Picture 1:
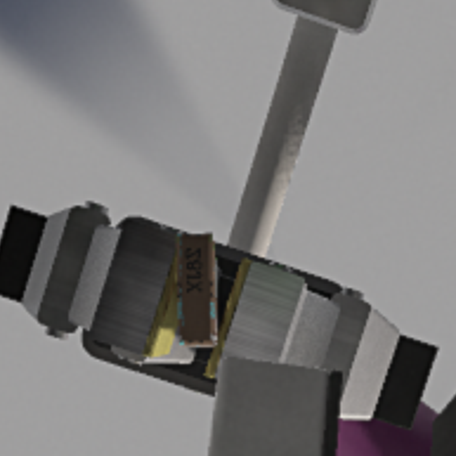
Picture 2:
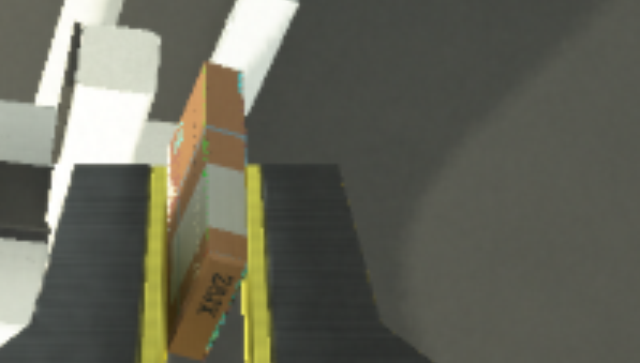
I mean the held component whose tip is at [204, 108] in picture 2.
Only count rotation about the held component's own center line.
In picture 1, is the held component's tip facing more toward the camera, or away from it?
Toward

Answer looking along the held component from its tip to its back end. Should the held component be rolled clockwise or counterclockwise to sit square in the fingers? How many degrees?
Clockwise, 19°

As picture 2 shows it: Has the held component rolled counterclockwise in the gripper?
No

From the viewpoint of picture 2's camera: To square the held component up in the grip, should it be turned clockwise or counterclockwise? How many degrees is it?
Counterclockwise, 19°

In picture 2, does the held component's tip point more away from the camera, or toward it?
Away

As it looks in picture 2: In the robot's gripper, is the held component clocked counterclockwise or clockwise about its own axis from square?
Clockwise
